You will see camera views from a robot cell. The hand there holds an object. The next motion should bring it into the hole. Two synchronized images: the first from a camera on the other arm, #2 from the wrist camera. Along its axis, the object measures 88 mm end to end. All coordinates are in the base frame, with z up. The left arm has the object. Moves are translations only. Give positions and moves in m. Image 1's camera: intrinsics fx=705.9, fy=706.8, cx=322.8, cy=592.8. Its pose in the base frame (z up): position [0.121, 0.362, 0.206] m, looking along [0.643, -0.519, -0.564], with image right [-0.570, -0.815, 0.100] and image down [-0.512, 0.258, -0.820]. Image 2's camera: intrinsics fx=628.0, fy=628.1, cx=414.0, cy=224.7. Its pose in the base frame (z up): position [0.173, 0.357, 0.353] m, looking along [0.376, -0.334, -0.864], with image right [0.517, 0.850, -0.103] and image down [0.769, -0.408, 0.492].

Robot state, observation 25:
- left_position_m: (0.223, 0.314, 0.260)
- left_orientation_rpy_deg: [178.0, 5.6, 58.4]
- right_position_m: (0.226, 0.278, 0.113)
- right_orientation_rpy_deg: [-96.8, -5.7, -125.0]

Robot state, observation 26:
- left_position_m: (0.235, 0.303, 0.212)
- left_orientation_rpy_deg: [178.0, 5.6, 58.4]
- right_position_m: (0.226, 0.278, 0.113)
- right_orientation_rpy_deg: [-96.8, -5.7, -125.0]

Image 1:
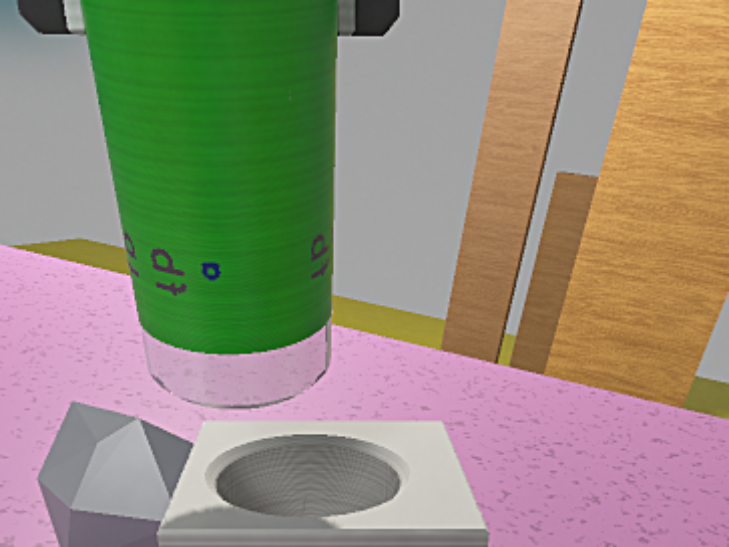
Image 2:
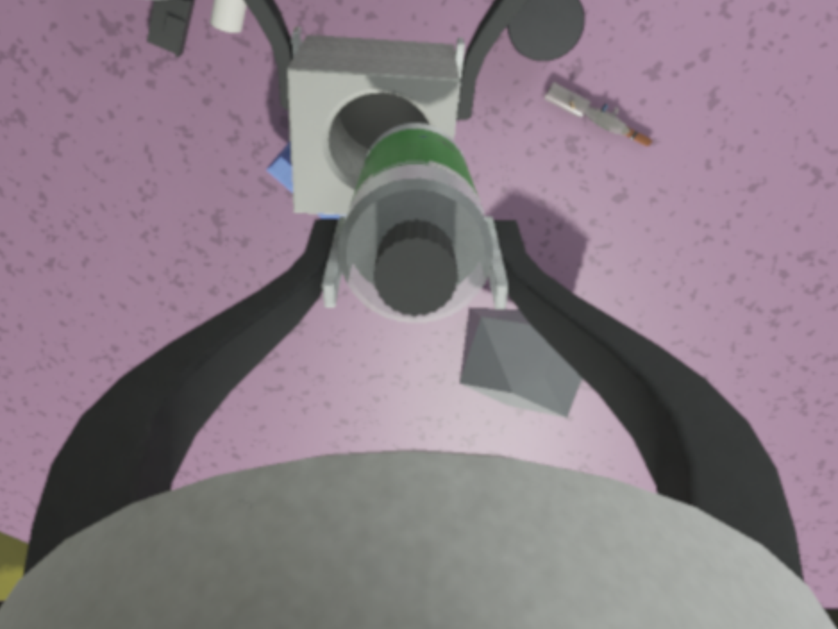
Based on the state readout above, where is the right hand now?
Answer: (0.226, 0.278, 0.113)
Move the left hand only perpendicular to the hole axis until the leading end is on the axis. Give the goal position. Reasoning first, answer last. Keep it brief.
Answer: Now at (0.235, 0.303, 0.212)
Move by (-0.007, -0.010, 0.001)
x: 0.235 - 0.007 = 0.228
y: 0.303 - 0.010 = 0.293
z: 0.212 + 0.001 = 0.213
Answer: (0.228, 0.293, 0.213)
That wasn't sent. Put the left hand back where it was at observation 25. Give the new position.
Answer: (0.223, 0.314, 0.260)
